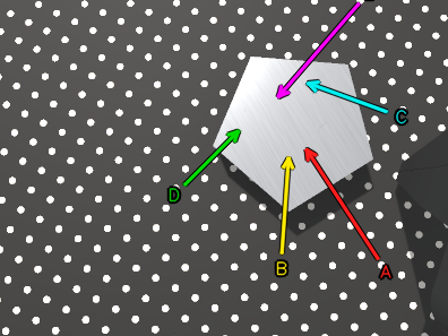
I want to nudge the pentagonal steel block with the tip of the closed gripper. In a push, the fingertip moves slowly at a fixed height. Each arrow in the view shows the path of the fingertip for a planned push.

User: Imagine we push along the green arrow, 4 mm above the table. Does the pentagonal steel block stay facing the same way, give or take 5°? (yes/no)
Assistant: no
